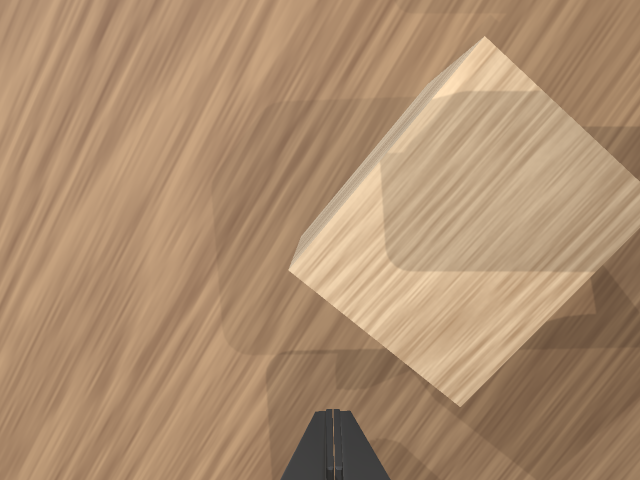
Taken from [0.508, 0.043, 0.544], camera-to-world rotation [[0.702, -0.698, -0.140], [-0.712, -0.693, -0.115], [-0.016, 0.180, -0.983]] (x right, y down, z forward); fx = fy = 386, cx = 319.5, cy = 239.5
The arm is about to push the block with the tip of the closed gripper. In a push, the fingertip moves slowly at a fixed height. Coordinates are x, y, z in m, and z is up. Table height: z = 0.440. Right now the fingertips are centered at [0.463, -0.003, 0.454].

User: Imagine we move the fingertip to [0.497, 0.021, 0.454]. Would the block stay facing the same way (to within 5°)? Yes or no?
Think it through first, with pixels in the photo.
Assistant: The push goes from [333, 422] to [360, 268].
In the photo, it goes mostly up.
The center of mass is at [441, 223]. Projected to the push's height, it's at [436, 221].
The push's line passes left of the center of mass.
Pushing up, left of the center of mass, turns it clockwise.
Answer: No

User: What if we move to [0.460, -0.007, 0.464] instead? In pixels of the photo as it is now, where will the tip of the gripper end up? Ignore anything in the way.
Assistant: [337, 470]
